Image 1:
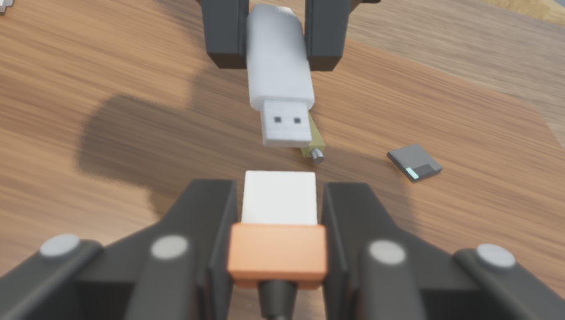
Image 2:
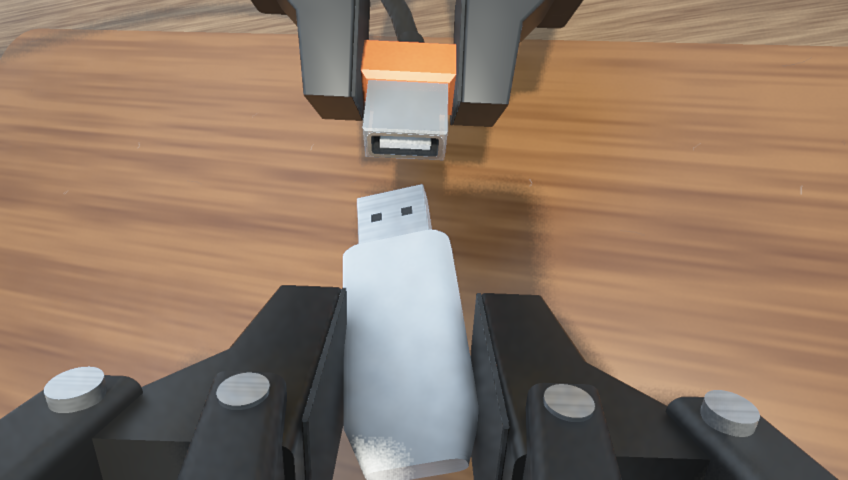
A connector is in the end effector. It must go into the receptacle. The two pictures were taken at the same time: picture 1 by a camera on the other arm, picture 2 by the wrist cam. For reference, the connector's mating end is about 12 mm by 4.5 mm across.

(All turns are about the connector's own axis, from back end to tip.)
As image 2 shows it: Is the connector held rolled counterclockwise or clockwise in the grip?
counterclockwise

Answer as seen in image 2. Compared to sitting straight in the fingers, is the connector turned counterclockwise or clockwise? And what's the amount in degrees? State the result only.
14 deg counterclockwise

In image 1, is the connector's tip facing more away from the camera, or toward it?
toward

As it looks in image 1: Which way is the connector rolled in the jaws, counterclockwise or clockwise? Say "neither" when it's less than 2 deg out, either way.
clockwise
